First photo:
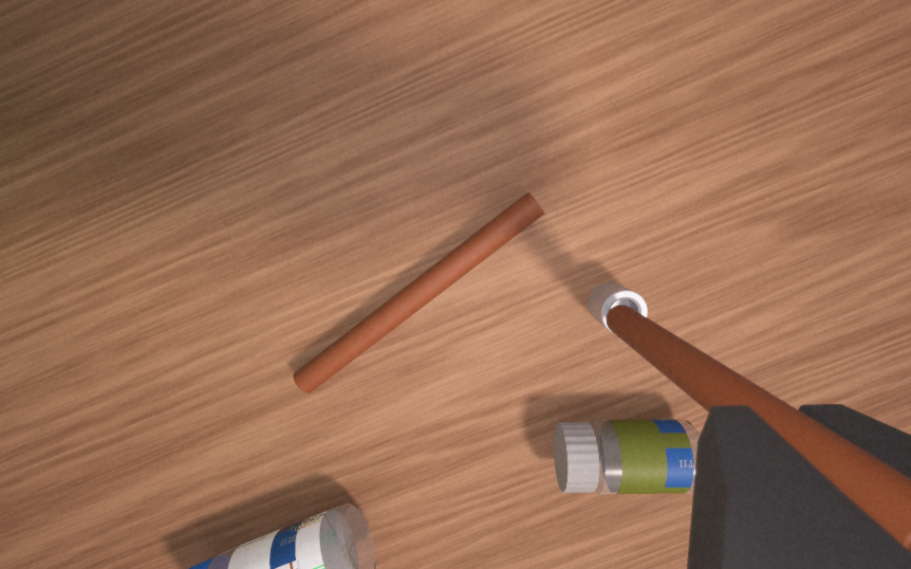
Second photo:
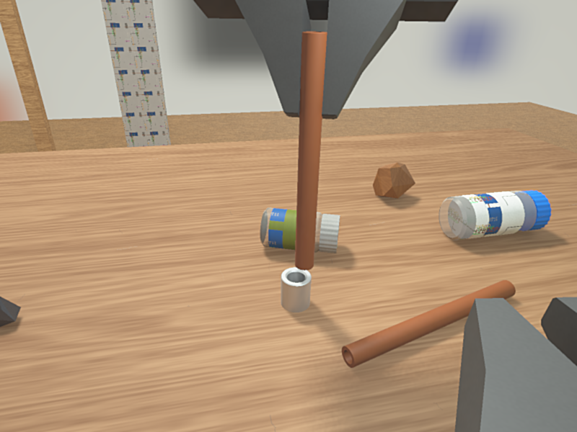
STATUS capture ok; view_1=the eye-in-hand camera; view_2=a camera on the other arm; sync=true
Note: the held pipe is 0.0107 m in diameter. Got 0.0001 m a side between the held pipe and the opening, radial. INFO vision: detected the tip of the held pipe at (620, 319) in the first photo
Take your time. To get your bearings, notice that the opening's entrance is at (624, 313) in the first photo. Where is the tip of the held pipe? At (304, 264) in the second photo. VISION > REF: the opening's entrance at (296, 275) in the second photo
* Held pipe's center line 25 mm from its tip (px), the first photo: (647, 338)
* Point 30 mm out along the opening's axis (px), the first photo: (657, 334)
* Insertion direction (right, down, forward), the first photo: [-0.01, -0.19, 0.98]
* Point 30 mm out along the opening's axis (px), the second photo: (297, 230)
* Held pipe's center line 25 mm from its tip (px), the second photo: (305, 226)
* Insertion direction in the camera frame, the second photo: [-0.01, 0.89, 0.46]
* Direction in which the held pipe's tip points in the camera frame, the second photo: [-0.01, 0.89, 0.46]
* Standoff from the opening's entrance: 8 mm
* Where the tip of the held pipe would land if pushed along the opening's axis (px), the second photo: (303, 276)
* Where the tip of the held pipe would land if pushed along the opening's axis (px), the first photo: (613, 314)
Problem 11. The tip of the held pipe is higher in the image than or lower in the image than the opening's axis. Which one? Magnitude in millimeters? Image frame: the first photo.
0 mm
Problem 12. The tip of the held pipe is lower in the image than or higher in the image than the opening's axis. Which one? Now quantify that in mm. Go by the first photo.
0 mm
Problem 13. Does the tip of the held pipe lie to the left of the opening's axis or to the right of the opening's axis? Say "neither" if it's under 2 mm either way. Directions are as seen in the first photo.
Left
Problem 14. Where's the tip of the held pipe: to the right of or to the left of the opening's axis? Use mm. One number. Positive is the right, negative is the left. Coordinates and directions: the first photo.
-4
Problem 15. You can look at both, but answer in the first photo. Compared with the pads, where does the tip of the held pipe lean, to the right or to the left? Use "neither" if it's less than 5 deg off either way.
neither
